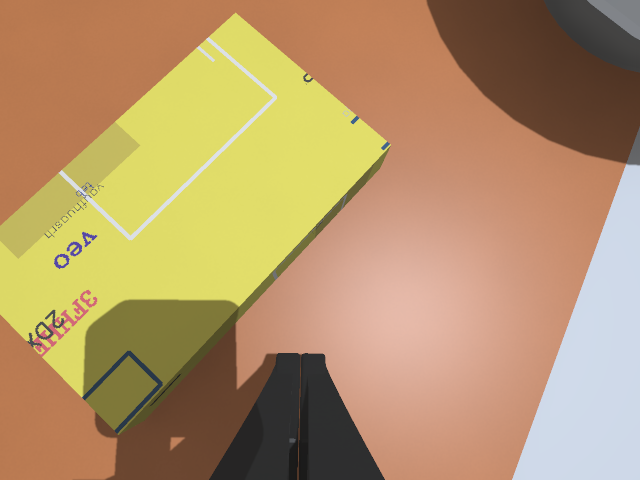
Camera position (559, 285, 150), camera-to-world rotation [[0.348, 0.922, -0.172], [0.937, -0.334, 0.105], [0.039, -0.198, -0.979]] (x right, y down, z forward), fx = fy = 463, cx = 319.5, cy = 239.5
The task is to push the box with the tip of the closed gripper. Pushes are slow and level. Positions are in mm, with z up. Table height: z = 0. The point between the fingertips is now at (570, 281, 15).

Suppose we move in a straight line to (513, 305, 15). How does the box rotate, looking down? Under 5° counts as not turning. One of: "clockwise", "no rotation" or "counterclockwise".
counterclockwise
